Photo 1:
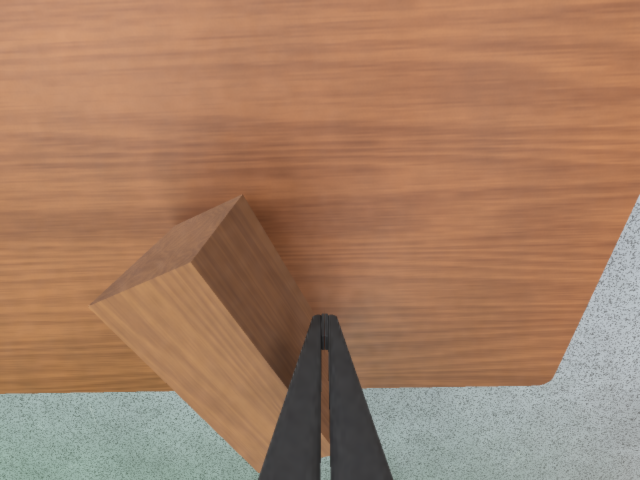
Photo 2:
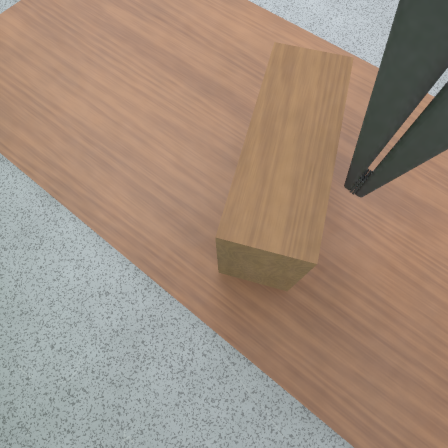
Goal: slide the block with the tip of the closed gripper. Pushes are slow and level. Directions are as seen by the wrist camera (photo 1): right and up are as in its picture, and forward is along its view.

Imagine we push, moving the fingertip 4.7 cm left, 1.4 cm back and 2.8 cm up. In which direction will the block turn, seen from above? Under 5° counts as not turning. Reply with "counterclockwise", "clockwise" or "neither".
counterclockwise
